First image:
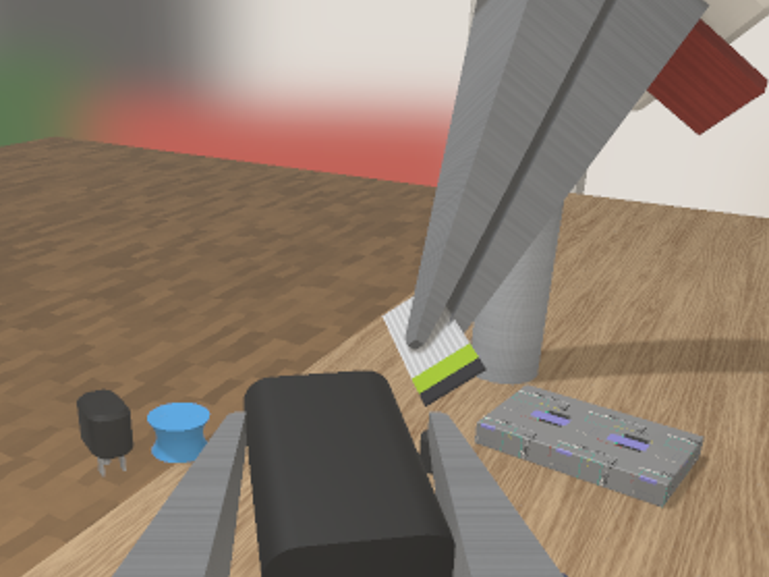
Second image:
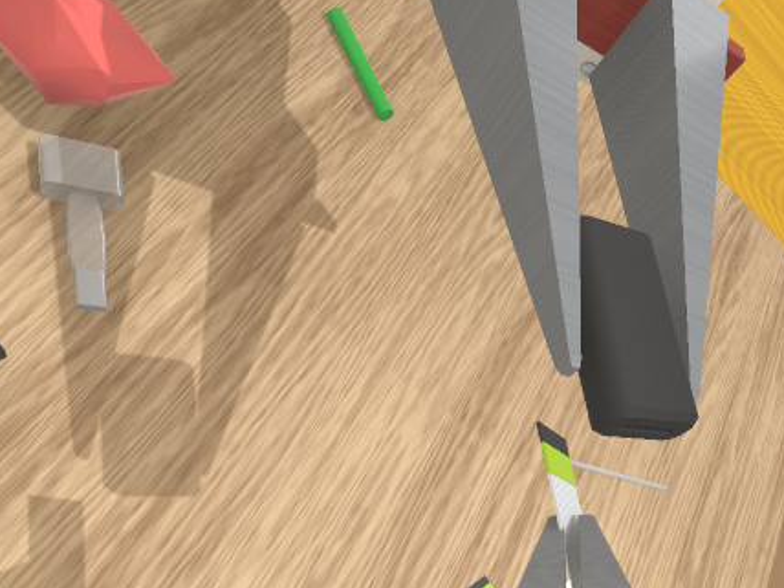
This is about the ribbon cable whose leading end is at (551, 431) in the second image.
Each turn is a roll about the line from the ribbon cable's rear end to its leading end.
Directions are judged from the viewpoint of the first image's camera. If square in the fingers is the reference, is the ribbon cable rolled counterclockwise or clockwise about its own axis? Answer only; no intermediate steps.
clockwise
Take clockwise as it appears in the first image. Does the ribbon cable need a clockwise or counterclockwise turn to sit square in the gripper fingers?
counterclockwise
